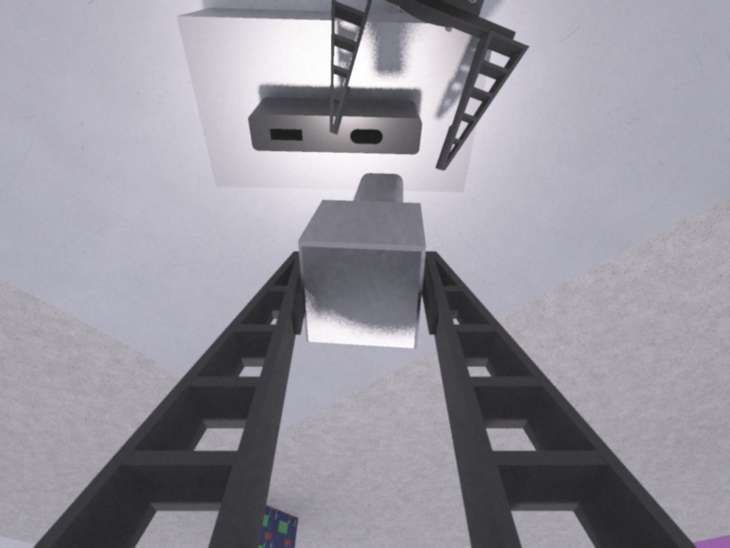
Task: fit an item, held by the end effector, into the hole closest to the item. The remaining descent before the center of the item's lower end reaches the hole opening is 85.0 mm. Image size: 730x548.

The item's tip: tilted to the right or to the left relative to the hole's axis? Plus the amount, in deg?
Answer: right, 4°

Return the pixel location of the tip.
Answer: (381, 182)

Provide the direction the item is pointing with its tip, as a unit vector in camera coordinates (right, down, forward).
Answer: [0.09, -0.47, 0.88]

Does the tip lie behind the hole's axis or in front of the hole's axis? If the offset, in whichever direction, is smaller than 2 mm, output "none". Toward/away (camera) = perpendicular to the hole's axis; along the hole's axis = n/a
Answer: in front

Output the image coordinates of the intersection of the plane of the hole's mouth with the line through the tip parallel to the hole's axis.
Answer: (377, 129)

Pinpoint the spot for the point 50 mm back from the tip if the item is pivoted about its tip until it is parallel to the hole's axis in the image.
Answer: (385, 234)

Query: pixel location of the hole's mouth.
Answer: (366, 136)

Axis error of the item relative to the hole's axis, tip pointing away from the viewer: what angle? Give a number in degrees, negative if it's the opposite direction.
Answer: +10

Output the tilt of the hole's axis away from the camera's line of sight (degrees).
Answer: 19°

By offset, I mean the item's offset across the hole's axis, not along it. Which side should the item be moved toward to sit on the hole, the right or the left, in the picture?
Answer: left

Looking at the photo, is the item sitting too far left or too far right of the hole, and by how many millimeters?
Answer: Too far right, 8.1 mm

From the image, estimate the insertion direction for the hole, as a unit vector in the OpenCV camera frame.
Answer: [0.00, -0.62, 0.78]
